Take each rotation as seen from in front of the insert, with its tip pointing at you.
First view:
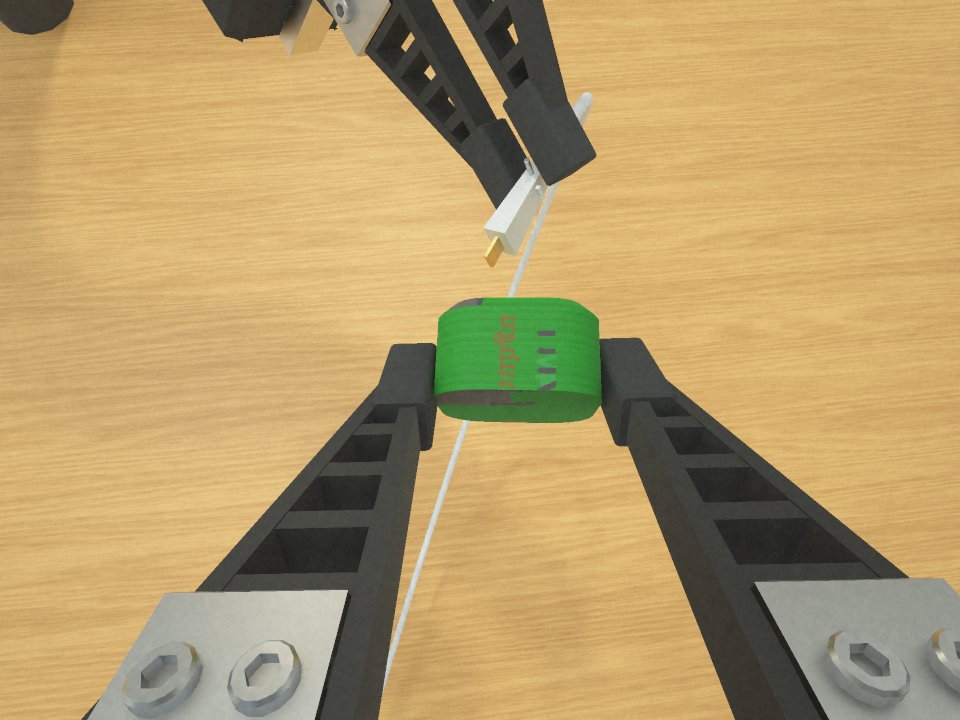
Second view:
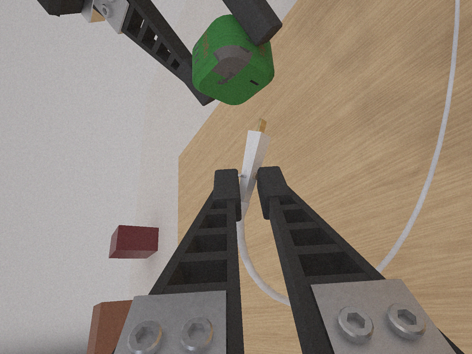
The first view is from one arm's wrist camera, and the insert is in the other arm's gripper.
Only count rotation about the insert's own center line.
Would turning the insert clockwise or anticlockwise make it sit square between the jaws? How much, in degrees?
anticlockwise, 35°
